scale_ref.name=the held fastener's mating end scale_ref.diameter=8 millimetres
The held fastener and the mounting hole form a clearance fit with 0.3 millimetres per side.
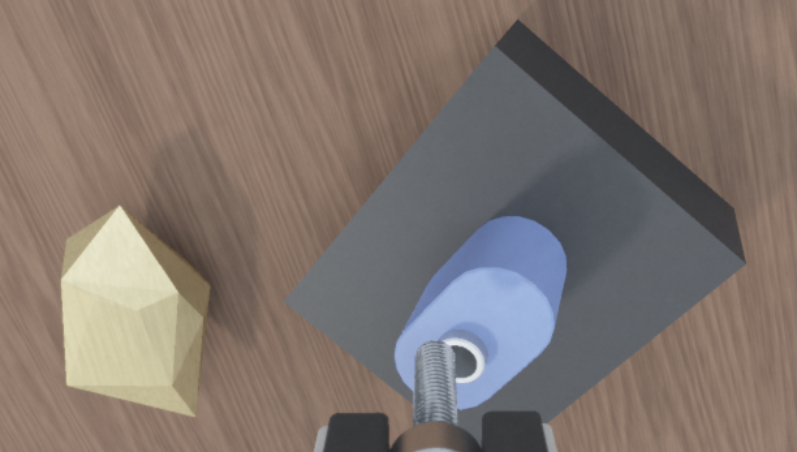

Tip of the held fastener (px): x=435, y=356
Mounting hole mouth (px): x=458, y=362
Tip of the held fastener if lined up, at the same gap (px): x=444, y=397
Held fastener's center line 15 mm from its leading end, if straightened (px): x=414, y=403
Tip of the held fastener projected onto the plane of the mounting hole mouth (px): x=450, y=323
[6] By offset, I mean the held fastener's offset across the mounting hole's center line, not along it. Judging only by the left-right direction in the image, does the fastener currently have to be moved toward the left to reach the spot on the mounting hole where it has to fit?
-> No
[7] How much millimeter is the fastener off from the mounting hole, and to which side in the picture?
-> 4.8 mm to the left
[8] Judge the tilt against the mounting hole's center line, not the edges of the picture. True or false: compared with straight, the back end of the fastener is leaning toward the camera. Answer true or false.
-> true
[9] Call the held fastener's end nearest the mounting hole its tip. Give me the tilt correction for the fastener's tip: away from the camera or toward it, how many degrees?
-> Toward the camera, 9°
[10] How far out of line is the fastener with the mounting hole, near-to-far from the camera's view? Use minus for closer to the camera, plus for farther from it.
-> -8.6 mm
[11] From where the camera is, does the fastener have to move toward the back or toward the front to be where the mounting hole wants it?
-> back
